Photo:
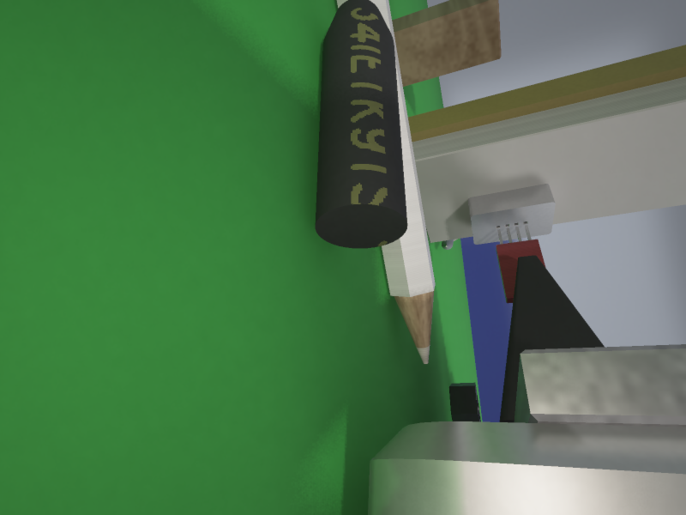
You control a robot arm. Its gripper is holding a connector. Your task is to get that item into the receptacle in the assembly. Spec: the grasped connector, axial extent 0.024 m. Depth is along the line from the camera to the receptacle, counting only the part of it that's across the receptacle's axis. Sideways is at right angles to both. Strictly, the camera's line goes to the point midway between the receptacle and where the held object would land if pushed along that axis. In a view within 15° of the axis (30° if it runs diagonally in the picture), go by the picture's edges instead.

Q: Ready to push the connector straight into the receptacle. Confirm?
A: Yes. It's lined up and straight, so guide it straight in.
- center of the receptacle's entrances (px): (511, 225)
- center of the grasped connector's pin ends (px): (512, 228)
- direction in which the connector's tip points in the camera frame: [0.06, -0.83, 0.56]
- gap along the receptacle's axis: 1 mm
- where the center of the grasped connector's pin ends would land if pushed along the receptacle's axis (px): (511, 225)
